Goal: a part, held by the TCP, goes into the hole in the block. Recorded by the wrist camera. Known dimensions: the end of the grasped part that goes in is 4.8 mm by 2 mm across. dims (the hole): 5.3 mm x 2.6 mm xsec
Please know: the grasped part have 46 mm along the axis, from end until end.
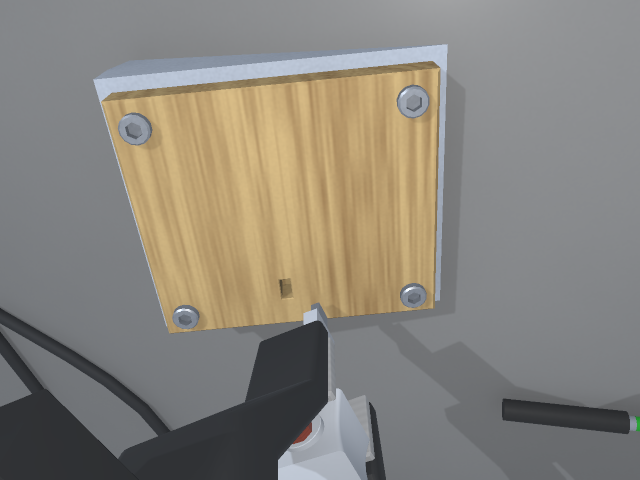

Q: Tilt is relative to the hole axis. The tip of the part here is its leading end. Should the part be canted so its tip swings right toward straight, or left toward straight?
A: Left

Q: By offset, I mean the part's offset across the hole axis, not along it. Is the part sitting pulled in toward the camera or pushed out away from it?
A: Pushed out away from the camera, 4.4 mm.

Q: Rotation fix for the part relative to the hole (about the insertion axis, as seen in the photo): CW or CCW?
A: CW

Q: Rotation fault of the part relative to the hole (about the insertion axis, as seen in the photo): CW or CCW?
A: CCW

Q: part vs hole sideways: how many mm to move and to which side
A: 7.6 mm, left

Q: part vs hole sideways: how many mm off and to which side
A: 7.6 mm, right

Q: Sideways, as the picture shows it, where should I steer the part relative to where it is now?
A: Further left
